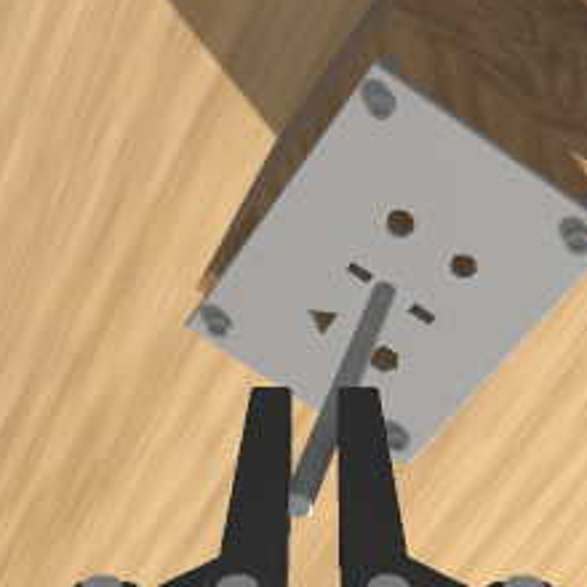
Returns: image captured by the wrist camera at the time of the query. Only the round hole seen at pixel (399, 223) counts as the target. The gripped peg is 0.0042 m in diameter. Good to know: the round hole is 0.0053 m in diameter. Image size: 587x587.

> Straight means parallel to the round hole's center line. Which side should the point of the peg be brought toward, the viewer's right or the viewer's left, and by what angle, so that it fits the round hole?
The viewer's left, 2°
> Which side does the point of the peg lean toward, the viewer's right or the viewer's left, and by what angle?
The viewer's right, 2°
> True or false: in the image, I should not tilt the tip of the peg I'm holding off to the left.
False
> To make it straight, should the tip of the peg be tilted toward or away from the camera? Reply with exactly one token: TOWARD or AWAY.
TOWARD
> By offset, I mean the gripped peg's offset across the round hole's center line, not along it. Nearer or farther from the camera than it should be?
farther
